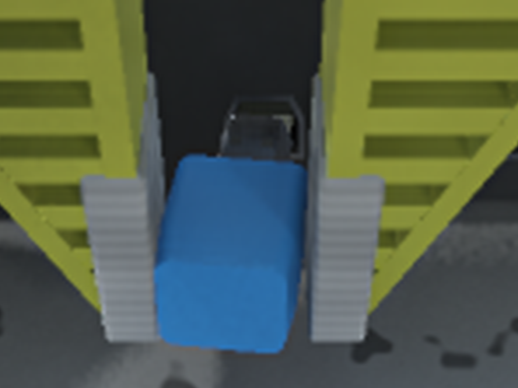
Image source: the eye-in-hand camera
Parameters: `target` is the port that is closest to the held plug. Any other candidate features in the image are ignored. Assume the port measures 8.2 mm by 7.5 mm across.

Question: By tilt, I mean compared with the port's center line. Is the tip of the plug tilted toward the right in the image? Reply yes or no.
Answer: yes
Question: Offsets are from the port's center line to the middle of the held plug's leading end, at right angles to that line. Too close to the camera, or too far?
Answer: Too close.
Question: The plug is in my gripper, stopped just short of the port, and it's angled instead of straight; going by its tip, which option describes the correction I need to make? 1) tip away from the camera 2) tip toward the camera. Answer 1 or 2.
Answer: 2
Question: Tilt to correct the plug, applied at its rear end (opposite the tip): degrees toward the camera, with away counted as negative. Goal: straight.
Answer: -3.9°
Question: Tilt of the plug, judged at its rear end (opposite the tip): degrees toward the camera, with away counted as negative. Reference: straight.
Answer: 3.9°
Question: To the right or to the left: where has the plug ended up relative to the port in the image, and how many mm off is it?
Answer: To the left, 0.8 mm
